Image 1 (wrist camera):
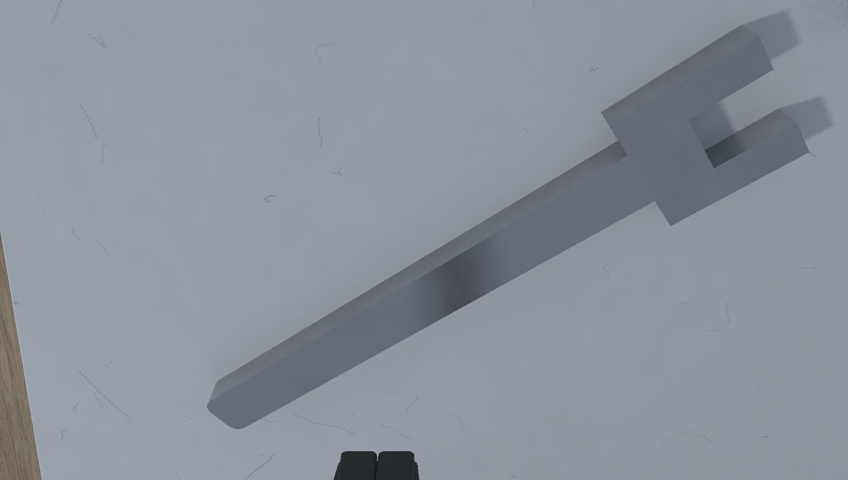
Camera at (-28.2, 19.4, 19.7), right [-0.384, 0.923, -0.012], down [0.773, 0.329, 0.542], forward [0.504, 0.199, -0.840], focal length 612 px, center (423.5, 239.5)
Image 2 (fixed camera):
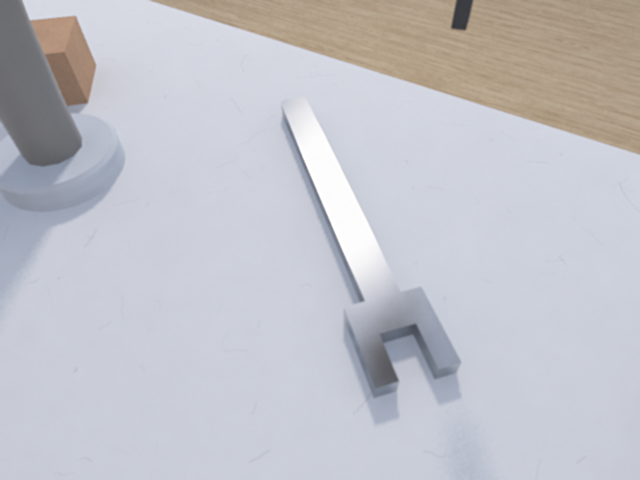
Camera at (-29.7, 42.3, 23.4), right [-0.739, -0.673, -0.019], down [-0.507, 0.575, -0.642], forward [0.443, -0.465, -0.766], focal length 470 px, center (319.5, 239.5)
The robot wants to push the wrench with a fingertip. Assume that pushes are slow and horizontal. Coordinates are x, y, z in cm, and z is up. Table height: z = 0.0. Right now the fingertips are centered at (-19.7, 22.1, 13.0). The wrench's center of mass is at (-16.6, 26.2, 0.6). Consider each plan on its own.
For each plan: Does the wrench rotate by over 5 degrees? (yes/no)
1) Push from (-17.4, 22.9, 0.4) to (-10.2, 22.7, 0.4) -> yes
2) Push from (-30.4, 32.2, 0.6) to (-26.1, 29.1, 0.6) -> no
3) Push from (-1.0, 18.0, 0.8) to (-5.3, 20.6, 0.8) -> no
